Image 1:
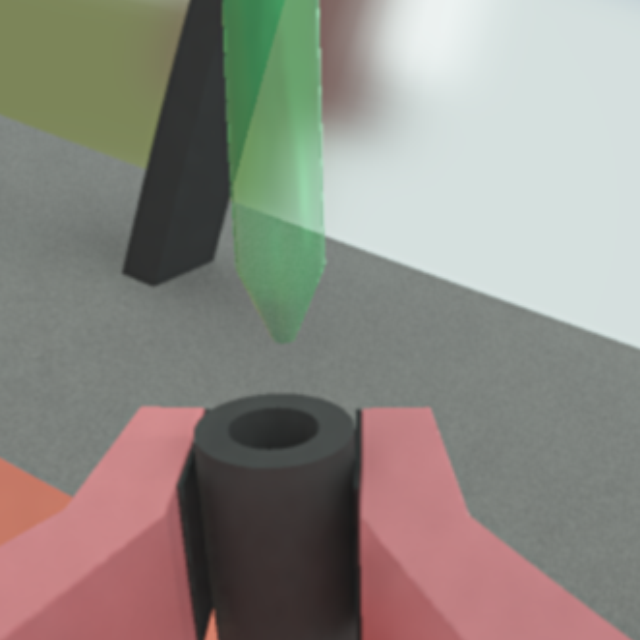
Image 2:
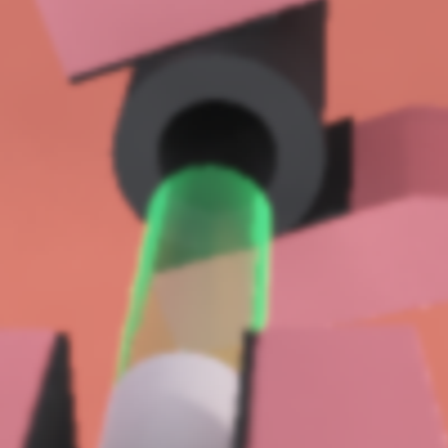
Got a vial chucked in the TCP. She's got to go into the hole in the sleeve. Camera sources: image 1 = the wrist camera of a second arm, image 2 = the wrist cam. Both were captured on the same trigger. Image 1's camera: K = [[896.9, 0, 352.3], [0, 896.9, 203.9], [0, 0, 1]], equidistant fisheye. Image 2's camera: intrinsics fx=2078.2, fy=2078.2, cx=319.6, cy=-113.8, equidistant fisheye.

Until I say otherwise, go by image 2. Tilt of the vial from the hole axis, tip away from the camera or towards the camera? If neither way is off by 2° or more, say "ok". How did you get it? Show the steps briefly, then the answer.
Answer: If it were straight, the vial would be seen about 22° from end-on
It's seen about 22° from end-on
Its tail end leans 22 - 22 = 0°
Answer: ok

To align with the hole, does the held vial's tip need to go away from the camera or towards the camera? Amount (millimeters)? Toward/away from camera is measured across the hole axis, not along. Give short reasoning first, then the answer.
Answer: Image 2: tip at x=215, y=182, hole at x=217, y=156
Image 1: tip at x=283, y=339, hole at x=273, y=427
Let g be the gap along the axis, d the offset away from image 2's camera, and s the offset to the right in image 2
s ≈ 0.2 mm
In image 2 it looks 1.8 mm out along the axis: 0.37 g + 0.93 d = 1.8
In image 1 it looks 8.0 mm out along the axis: 0.89 g + 0.27 d - 0.38 s = 8.0
Solving: g = 9.7 mm, d = -1.9 mm
Answer: 1.9 mm away
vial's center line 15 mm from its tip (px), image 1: x=276, y=179
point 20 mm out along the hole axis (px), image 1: x=263, y=228
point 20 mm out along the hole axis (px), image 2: x=199, y=268
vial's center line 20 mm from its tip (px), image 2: x=198, y=307
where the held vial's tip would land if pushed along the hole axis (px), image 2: x=223, y=133
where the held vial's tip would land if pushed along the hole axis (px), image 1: x=288, y=432
